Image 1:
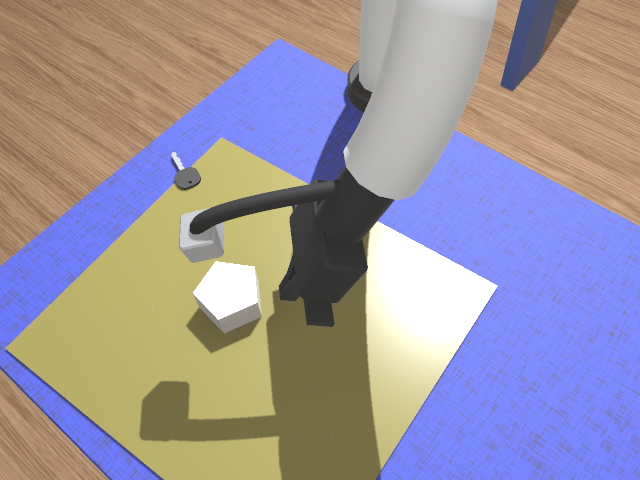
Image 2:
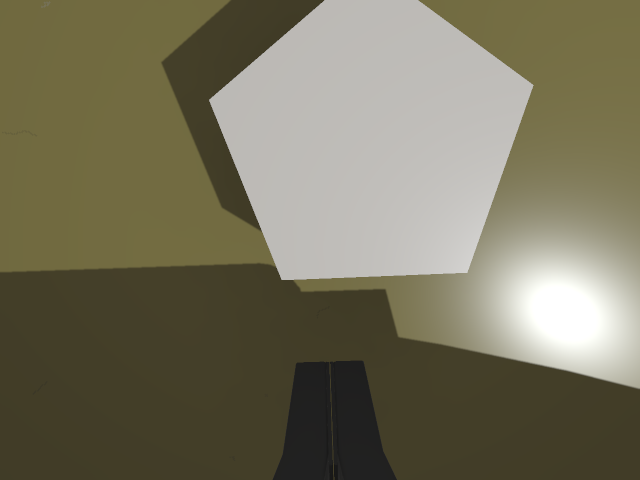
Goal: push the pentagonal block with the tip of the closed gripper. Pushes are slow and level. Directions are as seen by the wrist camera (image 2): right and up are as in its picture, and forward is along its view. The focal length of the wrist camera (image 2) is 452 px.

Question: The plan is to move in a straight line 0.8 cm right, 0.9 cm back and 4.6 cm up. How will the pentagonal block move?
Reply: It slides along with almost no turn.
